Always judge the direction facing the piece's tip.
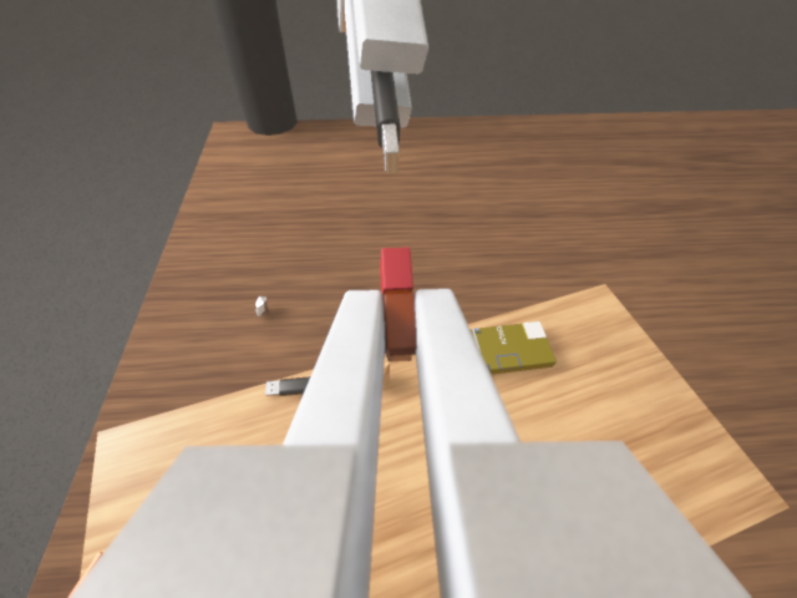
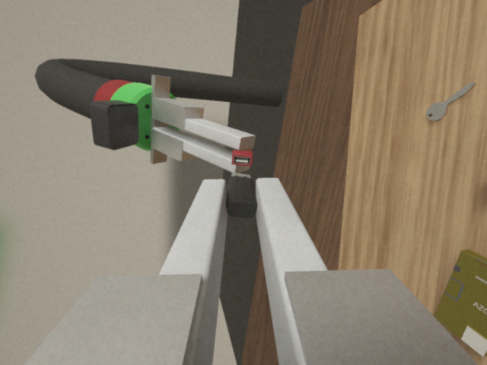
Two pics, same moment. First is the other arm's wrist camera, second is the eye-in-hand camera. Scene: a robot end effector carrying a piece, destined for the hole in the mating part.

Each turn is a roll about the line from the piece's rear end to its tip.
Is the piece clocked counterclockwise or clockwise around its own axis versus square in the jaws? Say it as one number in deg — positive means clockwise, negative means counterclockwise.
-9
